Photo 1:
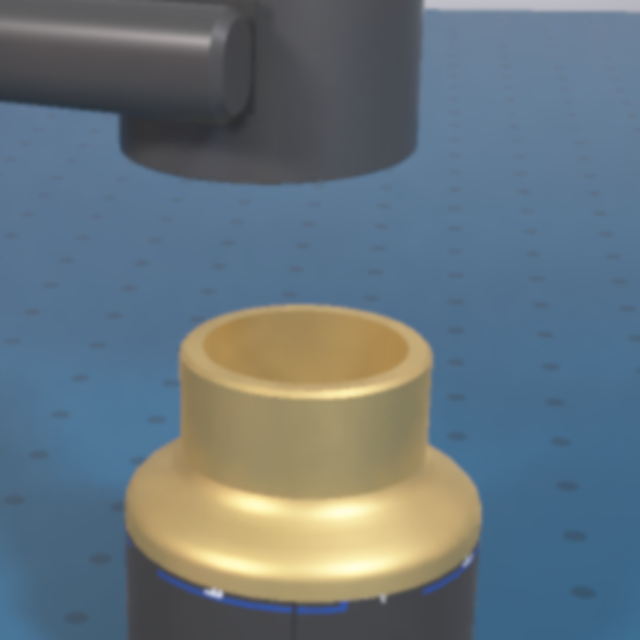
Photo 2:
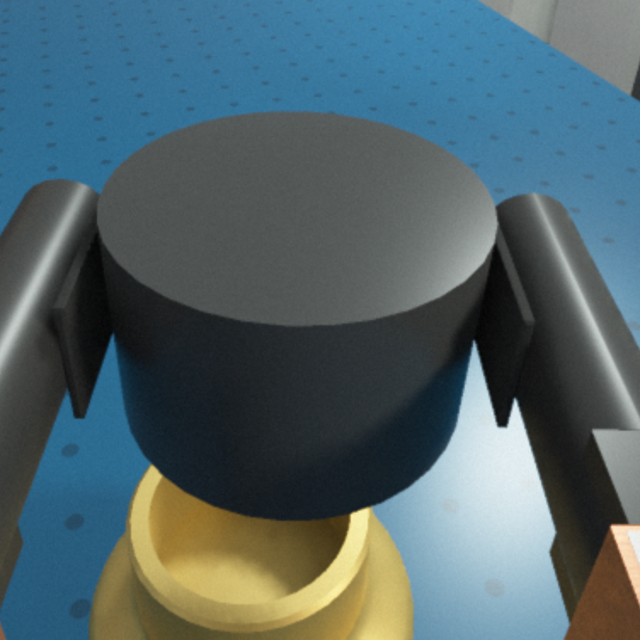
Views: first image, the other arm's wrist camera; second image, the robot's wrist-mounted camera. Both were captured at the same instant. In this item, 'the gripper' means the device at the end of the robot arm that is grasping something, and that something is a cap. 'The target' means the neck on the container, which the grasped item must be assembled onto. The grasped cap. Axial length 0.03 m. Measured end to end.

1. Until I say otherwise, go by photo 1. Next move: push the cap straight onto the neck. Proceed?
Not yet. Move the cap 6.8 mm right and 4.8 mm away from the camera. Then guide it straight on.
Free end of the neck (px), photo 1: [305, 345]
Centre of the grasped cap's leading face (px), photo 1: [267, 144]
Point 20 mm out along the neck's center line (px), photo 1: [308, 230]
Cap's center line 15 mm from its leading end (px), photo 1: [268, 48]
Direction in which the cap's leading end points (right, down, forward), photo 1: [0.02, 0.92, 0.39]
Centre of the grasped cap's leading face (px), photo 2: [293, 376]
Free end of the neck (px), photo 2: [250, 506]
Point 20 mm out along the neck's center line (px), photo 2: [248, 426]
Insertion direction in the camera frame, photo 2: [-0.03, 0.83, 0.55]
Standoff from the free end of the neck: 35.6 mm
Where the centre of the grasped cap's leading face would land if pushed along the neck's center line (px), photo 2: [291, 530]
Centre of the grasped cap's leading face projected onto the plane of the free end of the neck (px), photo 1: [264, 355]

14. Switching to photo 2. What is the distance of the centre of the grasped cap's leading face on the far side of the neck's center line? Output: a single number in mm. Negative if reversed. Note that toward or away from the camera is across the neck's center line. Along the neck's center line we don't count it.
-4.8

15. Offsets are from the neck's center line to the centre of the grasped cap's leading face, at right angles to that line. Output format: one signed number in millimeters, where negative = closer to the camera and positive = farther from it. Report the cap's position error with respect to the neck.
-4.8
